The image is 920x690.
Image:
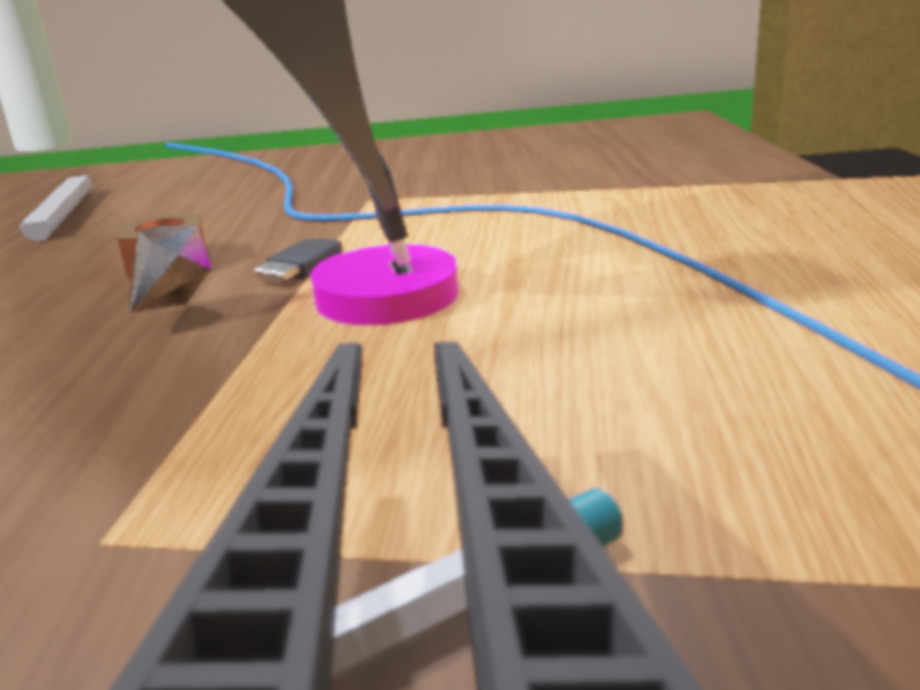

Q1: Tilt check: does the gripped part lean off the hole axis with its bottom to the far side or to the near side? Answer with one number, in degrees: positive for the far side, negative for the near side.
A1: 1
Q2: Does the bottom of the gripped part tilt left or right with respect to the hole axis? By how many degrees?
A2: Right, 10°
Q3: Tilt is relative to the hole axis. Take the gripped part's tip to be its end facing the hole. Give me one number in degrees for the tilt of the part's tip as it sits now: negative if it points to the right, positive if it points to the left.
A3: -10°
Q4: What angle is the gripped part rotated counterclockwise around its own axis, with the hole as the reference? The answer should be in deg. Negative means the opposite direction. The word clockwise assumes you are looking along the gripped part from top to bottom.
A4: 0
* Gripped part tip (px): [401, 257]
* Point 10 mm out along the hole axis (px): [398, 239]
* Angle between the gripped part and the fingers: 10°
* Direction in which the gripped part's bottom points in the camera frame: [0.26, 0.88, 0.40]
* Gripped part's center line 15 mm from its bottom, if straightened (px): [397, 215]
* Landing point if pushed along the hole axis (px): [402, 267]
